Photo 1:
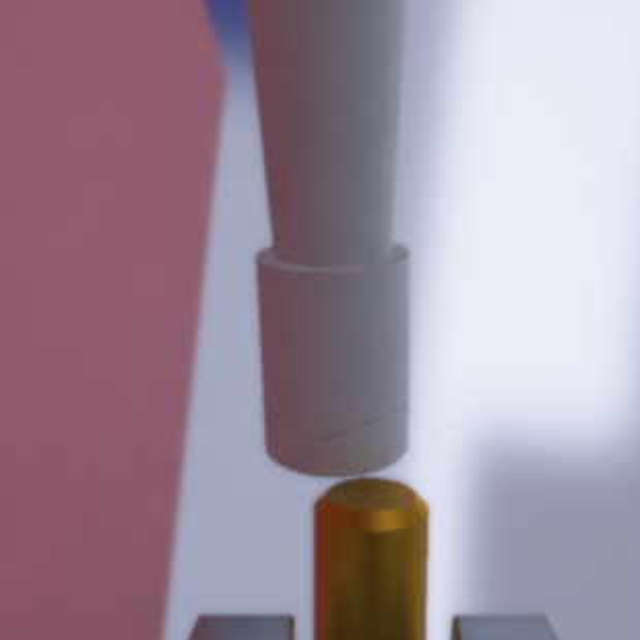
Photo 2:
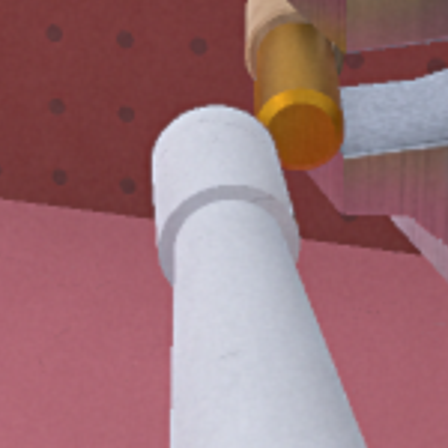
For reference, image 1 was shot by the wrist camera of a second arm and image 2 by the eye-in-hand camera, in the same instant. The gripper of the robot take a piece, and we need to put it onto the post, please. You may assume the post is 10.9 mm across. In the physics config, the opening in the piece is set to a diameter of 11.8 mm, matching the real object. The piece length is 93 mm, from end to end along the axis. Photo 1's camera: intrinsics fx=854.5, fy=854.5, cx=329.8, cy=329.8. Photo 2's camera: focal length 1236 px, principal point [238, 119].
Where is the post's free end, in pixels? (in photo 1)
[371, 493]
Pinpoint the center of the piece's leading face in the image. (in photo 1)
[336, 445]
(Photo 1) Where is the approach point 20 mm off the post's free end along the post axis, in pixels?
[373, 279]
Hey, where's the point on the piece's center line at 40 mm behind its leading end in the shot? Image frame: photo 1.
[327, 42]
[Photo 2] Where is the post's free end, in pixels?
[300, 134]
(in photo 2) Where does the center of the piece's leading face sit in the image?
[214, 162]
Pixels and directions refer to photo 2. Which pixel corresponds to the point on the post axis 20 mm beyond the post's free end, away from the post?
[306, 210]
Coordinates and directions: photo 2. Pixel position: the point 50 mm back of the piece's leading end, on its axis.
[260, 423]
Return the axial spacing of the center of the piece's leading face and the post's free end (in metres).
0.0011 m
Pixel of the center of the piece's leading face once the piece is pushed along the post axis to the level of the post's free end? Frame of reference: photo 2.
[214, 158]
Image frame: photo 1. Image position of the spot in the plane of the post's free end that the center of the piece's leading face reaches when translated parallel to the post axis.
[336, 455]
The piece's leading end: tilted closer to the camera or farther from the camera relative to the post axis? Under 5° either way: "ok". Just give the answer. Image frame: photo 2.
ok
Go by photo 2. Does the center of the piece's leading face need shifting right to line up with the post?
yes
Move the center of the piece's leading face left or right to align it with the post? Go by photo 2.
right
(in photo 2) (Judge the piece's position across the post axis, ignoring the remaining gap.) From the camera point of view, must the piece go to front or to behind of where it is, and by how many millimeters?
To front, 3.3 mm
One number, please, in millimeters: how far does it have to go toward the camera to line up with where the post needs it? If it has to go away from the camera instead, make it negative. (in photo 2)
+3.3 mm
